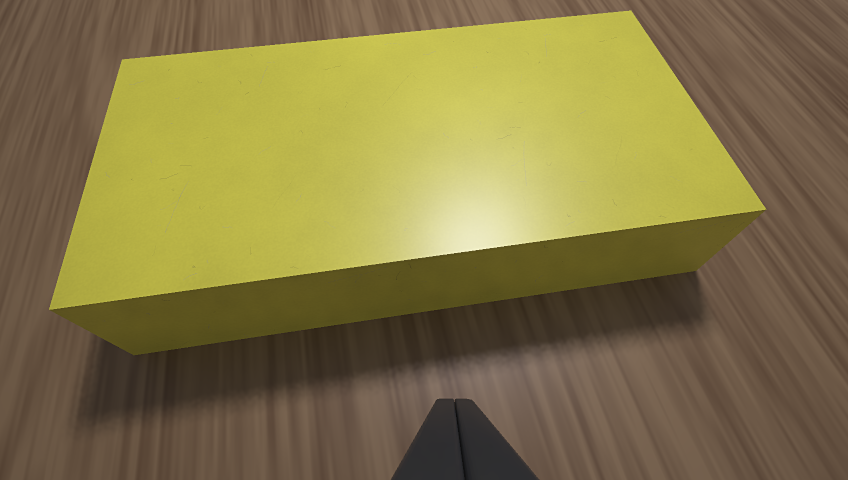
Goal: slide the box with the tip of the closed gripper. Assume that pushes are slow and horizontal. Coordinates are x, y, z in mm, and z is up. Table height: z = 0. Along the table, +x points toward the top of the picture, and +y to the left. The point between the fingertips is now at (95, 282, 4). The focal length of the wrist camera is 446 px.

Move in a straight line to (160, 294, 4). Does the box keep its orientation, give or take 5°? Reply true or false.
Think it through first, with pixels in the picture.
The push goes from (454, 404) to (419, 238).
In the picture, it goes mostly up.
The center of mass is at (408, 164). Projected to the push's height, it's at (409, 191).
The push's line passes through the center of mass.
Pushing up, through the center of mass, slides it with almost no turn.
Answer: true
